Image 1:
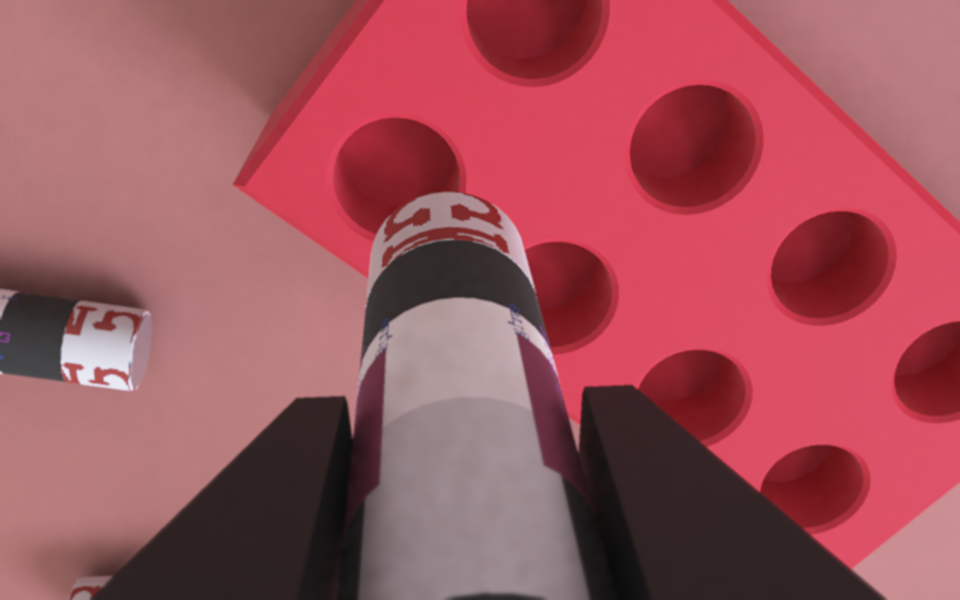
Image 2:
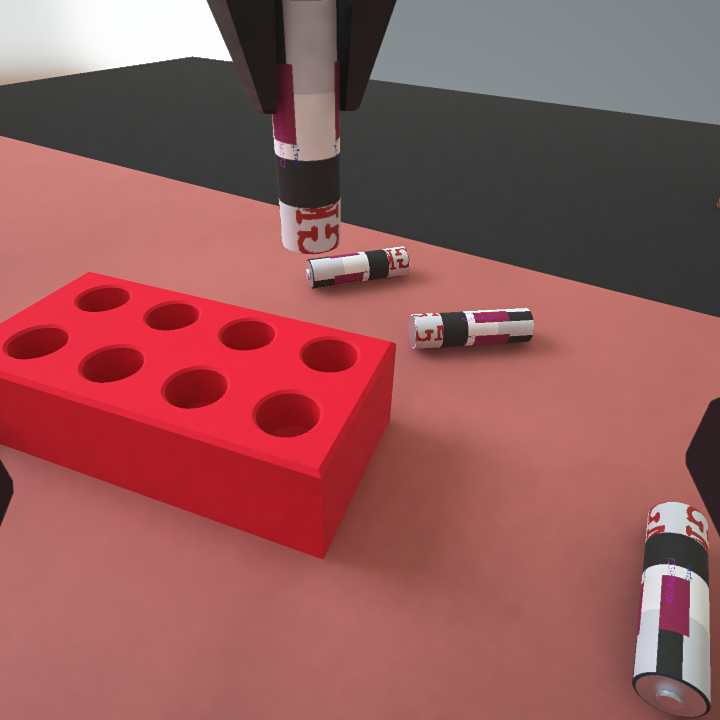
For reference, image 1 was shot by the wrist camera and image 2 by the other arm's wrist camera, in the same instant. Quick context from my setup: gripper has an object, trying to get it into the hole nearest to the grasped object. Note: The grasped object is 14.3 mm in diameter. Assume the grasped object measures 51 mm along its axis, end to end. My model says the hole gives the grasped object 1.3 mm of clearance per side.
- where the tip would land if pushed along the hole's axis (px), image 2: (315, 368)

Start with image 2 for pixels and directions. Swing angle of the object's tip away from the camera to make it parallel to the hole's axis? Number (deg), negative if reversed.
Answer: 0

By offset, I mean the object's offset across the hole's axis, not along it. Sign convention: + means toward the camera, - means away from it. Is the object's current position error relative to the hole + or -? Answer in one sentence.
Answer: The error is +.
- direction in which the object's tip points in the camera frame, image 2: [-0.01, 0.80, 0.61]
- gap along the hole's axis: 39 mm
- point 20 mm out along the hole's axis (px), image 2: (329, 295)
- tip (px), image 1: (447, 262)
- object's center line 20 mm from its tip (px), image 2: (308, 158)
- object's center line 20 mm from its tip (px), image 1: (457, 374)
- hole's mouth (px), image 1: (396, 181)
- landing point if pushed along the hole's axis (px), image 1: (442, 138)
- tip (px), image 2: (311, 242)
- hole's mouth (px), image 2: (330, 353)
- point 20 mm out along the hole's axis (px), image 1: (391, 240)

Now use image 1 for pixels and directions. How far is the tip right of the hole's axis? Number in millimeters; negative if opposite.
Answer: +6

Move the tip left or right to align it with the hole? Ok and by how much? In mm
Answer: left, 6 mm

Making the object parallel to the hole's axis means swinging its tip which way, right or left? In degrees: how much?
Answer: right, 1°

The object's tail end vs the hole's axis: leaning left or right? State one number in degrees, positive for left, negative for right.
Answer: -1
